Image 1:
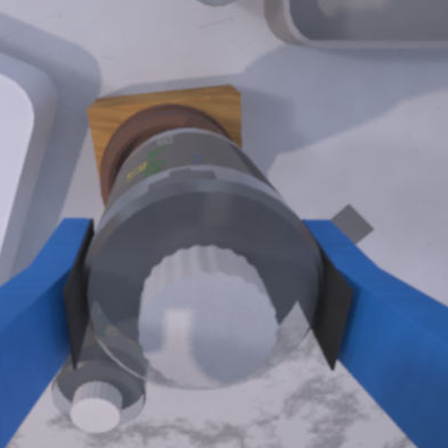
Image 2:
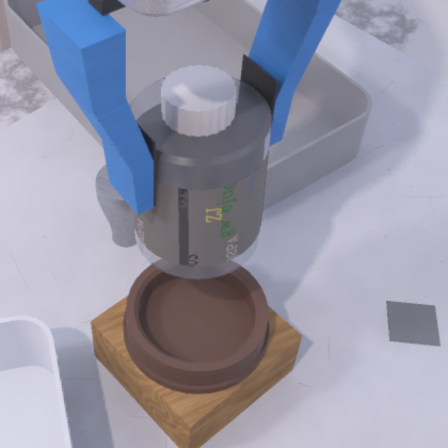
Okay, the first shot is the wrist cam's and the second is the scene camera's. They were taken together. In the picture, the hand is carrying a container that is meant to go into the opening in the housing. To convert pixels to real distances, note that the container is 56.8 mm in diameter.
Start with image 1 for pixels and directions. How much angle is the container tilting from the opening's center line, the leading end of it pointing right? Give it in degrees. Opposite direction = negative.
0
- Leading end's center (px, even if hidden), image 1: (187, 201)
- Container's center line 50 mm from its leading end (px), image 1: (196, 260)
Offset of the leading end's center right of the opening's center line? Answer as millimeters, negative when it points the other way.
6
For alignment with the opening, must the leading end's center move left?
Yes
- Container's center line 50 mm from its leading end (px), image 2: (197, 152)
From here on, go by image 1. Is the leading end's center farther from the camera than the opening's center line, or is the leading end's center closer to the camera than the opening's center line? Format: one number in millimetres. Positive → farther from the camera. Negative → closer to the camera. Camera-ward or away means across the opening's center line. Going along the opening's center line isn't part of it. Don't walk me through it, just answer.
-10
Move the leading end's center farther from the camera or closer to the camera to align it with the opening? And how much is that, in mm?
Farther, 10 mm
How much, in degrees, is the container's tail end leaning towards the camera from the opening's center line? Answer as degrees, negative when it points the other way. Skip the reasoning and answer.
3
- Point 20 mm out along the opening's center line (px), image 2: (198, 284)
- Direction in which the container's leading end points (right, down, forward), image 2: [0.05, 0.66, 0.75]
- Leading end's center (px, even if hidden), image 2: (197, 233)
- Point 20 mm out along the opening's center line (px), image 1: (171, 203)
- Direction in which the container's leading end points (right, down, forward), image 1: [0.00, -0.39, 0.92]
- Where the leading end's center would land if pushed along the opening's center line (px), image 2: (193, 288)
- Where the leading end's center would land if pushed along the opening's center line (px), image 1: (182, 167)
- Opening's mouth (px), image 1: (171, 187)
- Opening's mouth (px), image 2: (197, 307)
